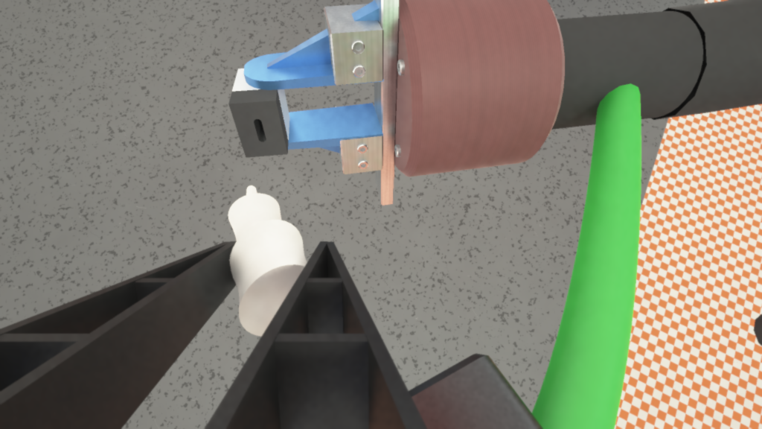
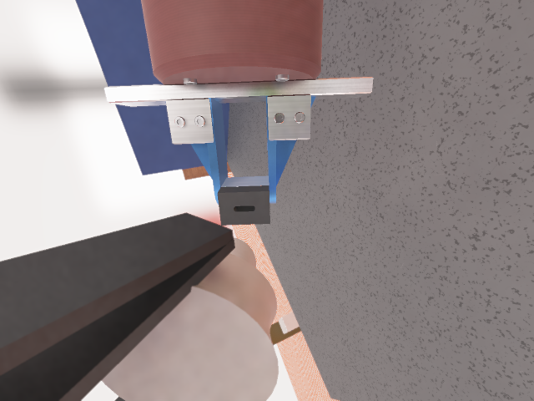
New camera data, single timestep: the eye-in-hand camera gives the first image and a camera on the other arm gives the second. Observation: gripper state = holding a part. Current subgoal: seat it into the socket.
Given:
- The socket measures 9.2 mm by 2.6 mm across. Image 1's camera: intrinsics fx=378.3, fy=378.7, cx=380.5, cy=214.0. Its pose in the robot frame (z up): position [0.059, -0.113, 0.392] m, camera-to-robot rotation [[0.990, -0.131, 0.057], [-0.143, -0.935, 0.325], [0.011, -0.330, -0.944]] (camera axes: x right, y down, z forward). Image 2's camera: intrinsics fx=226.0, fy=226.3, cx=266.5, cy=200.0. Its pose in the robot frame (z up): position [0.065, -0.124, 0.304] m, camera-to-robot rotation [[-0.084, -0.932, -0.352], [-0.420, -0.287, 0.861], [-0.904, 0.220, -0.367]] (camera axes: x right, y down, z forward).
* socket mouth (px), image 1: (260, 130)
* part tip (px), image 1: (250, 197)
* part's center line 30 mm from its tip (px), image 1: (272, 276)
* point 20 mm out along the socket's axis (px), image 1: (254, 167)
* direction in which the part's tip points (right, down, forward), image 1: [-0.40, -0.64, 0.65]
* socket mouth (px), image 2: (244, 208)
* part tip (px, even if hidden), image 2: (234, 253)
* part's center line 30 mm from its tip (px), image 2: (200, 315)
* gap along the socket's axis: 33.4 mm
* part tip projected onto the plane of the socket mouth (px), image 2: (244, 208)
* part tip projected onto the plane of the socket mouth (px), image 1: (260, 130)
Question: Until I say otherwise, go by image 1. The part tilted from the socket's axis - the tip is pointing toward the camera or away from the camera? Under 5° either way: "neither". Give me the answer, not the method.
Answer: away
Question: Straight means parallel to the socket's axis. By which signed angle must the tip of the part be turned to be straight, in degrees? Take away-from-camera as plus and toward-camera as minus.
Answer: -7.1°
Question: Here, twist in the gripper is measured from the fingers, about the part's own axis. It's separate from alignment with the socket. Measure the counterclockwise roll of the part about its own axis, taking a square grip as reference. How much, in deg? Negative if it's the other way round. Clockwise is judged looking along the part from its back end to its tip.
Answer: -17.5
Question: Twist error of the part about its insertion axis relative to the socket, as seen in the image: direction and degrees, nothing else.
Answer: clockwise 18.0°
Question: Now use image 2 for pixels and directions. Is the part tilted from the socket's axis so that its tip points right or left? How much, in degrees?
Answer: right, 5.8°
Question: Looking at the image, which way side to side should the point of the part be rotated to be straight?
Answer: Left
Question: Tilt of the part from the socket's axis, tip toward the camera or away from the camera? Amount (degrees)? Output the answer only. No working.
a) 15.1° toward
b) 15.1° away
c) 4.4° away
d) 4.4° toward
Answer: b
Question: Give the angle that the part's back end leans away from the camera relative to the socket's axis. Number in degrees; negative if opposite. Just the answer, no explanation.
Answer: -15.1
